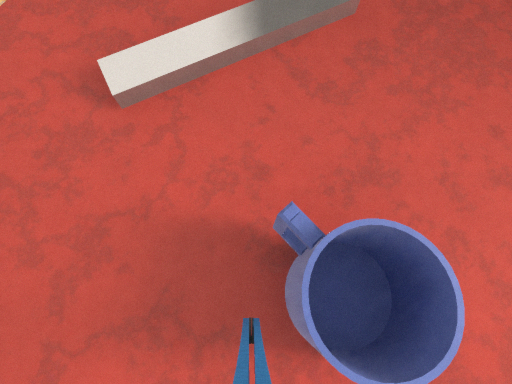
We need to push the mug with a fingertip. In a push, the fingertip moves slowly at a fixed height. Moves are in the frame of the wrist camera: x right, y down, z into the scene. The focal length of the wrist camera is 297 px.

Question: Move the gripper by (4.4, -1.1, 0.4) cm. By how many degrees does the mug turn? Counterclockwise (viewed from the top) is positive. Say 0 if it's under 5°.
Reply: 0

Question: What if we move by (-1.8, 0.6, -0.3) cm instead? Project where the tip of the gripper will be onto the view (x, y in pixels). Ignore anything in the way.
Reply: (218, 333)

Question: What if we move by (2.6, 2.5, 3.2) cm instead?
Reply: (291, 336)
